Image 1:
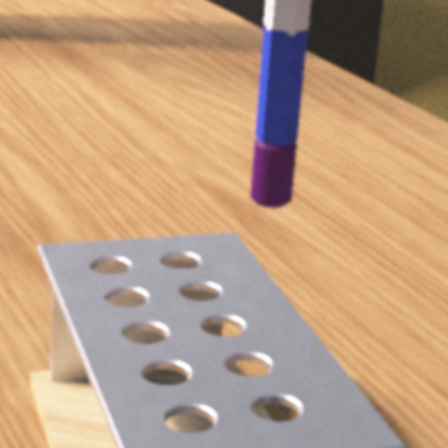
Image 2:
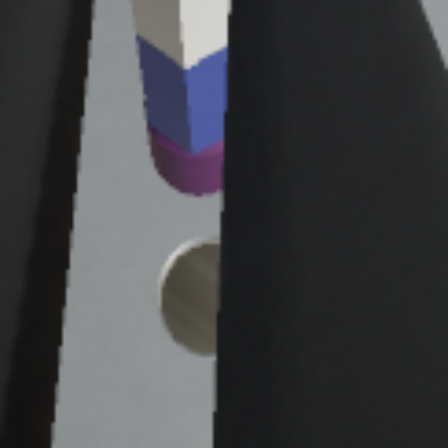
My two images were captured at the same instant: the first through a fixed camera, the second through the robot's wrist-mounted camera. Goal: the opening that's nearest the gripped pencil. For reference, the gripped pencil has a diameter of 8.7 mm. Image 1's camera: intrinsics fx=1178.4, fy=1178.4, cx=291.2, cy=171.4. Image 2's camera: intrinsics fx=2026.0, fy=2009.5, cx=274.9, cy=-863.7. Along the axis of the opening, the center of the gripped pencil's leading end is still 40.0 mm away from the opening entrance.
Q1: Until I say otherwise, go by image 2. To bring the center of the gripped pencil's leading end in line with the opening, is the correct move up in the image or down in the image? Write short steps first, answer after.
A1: Bottom at x=200, y=144, opening at x=210, y=295
Gap along the axis ≈ 40.0 mm
Pushed straight in, it lands at x=210, y=247
Its miss has a component of 47.1 px up in the image
Scale that way ≈ 11.07 px/mm
Offset = 47.1 / 11.07 = 4.3 mm
Answer: Down
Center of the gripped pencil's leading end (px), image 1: x=270, y=202
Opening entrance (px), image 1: x=247, y=363
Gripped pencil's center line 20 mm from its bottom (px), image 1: x=278, y=109
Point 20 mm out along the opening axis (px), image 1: x=254, y=281
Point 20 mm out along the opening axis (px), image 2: x=206, y=250
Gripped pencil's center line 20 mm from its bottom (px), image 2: x=195, y=74
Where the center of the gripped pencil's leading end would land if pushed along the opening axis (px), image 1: x=255, y=373
